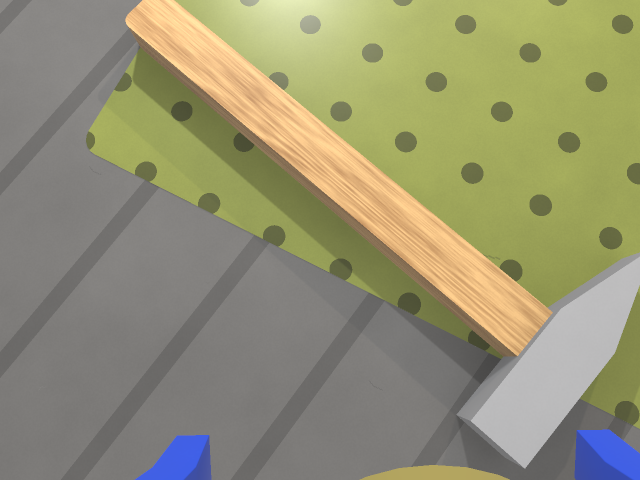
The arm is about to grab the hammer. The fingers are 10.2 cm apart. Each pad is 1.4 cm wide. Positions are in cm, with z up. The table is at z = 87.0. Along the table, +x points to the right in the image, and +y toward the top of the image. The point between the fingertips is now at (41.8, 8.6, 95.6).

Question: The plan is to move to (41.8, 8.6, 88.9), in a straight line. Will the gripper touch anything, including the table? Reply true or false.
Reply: true

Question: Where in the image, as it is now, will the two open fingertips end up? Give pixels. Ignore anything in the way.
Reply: (244, 430) and (504, 427)

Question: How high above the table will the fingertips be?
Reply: 1.9 cm

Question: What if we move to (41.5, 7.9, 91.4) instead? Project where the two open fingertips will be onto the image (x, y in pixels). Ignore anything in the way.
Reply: (227, 461) and (521, 457)
